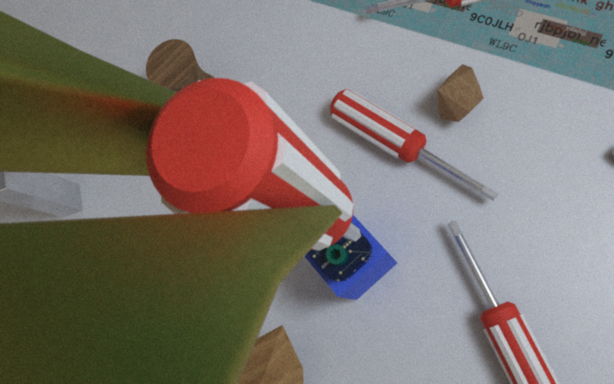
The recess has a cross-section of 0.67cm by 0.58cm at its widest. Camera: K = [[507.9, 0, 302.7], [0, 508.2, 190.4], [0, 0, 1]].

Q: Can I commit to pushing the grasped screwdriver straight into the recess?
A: No. Roll the grasped screwdriver 3 degrees clockwise, as seen from its rear end. Move the grasped screwdriver 24 mm to the left and 1 mm toward the top of the picture. Then slide it straight in.
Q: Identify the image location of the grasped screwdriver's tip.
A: x=354, y=234
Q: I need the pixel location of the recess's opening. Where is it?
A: x=335, y=254
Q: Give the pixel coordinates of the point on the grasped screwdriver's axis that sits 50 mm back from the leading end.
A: x=324, y=216
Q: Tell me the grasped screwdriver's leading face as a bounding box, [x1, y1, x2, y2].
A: [347, 227, 361, 241]
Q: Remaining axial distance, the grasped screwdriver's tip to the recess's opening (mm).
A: Unclear from nearly end-on: probably 57 to 87 mm. A look from the side would help.
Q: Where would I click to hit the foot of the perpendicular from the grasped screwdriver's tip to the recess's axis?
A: x=297, y=233
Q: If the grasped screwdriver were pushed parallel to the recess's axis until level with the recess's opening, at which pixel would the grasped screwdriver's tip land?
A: x=377, y=255
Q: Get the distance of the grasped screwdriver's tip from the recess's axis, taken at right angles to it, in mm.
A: 24 mm
